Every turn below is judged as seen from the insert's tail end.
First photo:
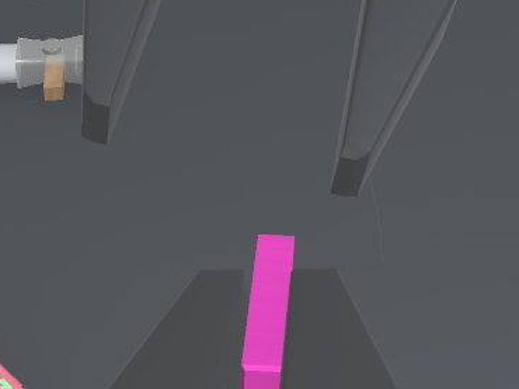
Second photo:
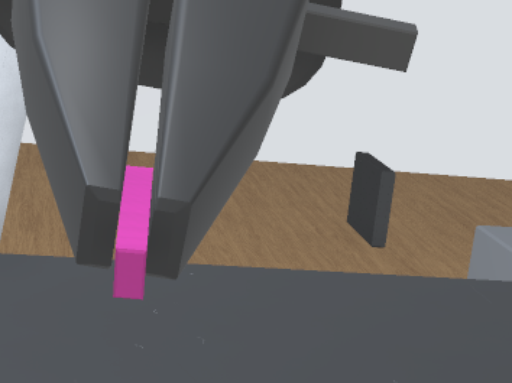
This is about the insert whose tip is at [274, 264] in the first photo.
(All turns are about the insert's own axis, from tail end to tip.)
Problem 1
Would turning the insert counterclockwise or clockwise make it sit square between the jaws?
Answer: counterclockwise
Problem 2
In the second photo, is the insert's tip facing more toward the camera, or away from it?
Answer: toward
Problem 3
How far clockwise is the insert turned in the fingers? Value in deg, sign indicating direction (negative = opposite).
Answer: +5
